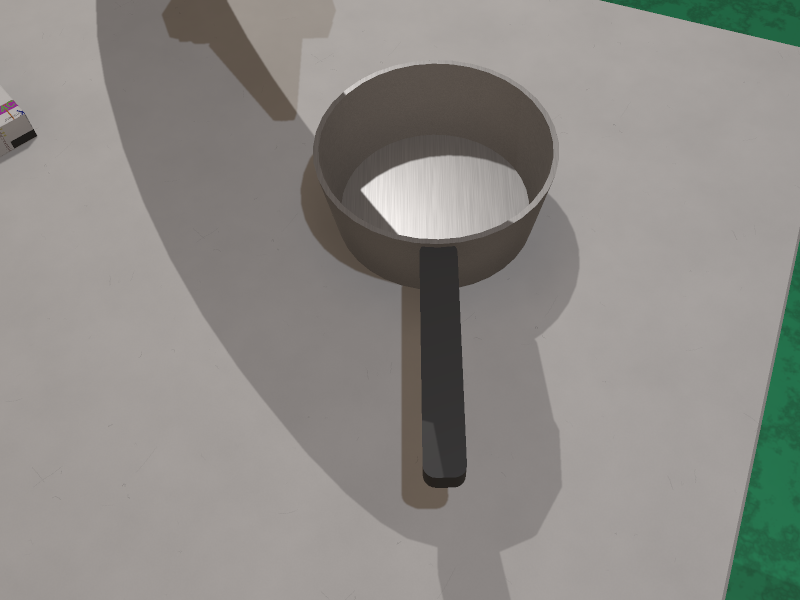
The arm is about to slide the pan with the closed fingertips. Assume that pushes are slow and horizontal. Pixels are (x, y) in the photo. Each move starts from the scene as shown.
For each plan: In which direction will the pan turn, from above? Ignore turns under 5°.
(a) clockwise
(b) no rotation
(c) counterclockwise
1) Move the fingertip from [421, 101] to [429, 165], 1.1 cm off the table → b
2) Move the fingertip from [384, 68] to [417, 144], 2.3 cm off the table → b
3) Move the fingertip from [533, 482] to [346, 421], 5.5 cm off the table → a
